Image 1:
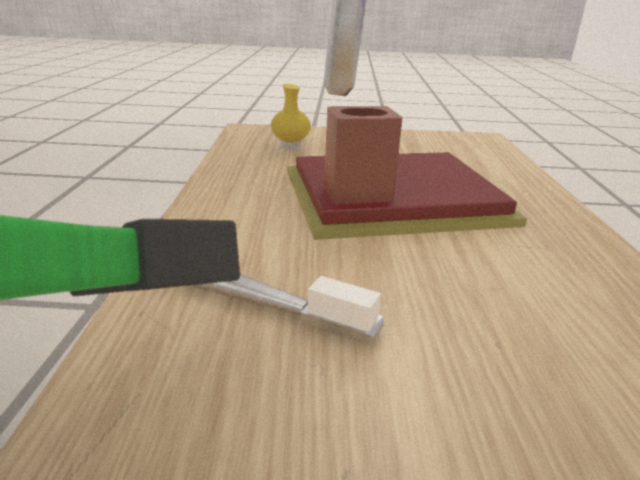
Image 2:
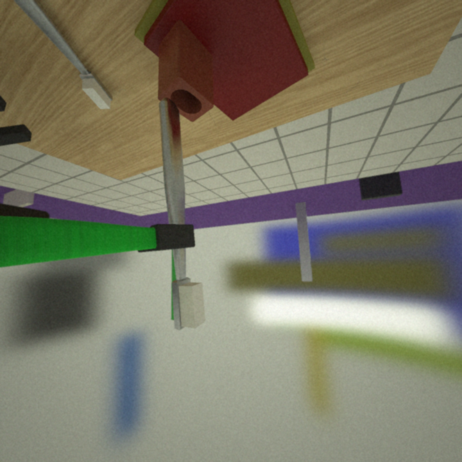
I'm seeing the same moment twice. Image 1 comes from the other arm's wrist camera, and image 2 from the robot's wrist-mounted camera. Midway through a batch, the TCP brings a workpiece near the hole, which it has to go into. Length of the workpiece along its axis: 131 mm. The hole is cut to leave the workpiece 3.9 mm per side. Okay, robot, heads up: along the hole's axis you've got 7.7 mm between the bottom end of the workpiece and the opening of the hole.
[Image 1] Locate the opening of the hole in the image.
[363, 111]
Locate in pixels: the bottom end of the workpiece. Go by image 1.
[337, 94]
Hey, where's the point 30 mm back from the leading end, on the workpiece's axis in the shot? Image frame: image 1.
[347, 18]
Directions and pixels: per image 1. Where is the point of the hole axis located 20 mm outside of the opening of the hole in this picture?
[367, 64]
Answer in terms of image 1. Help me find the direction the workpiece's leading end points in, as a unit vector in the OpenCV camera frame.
[-0.12, 0.89, 0.44]
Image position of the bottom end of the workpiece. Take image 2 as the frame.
[168, 102]
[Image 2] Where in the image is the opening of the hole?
[186, 102]
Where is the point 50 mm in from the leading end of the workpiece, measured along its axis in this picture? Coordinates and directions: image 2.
[174, 182]
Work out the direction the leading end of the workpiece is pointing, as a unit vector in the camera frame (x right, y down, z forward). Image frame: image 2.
[-0.09, -0.99, 0.07]
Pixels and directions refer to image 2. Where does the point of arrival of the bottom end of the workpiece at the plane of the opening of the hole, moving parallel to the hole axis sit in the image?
[169, 90]
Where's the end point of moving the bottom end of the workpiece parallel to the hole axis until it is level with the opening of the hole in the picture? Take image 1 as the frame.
[336, 112]
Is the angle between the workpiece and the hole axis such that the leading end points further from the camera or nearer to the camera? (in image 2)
Nearer
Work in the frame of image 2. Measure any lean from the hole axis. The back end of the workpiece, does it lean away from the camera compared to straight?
Yes
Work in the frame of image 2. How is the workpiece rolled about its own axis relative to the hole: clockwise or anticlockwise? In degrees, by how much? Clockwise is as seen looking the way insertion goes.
Clockwise, 12 deg
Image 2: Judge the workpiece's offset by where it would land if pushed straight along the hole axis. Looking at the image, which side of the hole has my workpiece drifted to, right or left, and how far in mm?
Left, 10.8 mm
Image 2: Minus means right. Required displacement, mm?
-10.8 mm
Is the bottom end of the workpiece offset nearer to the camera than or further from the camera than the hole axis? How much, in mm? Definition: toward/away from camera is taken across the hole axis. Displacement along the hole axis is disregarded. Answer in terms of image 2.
Nearer, 6.5 mm
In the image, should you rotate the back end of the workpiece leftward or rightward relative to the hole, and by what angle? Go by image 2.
Leftward, 4°
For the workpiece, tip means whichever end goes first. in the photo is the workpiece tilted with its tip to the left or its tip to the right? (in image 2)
left
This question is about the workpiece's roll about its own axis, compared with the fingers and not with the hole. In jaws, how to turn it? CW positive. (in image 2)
-12°
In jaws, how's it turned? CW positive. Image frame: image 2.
+12°
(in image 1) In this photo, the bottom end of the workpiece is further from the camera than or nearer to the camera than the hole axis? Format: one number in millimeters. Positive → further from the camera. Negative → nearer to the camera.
-4.1
